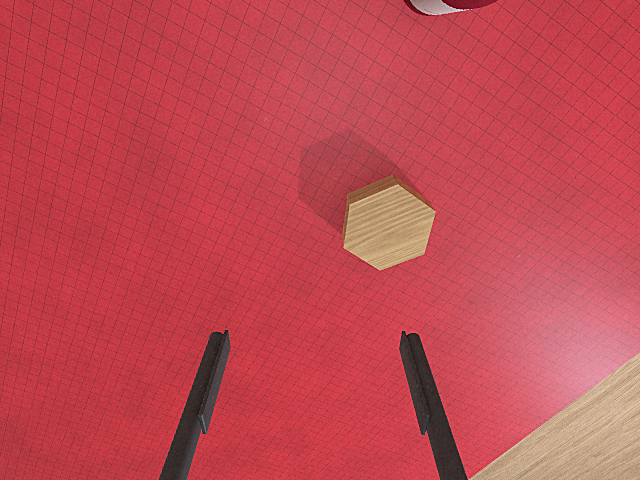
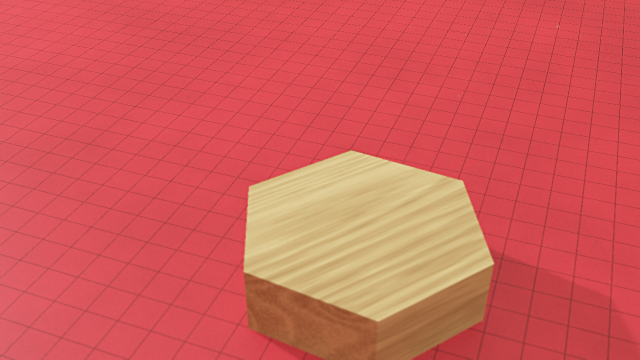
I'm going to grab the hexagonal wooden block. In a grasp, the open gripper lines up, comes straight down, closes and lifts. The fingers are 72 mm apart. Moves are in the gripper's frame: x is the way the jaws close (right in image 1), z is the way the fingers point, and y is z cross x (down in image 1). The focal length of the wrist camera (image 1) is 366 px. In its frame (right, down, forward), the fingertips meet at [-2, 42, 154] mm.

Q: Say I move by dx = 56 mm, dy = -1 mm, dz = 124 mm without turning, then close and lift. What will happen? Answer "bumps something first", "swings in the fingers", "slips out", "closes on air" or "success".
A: closes on air

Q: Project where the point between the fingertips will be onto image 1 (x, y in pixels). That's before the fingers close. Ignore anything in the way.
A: [393, 212]

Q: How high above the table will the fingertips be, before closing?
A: 25 mm
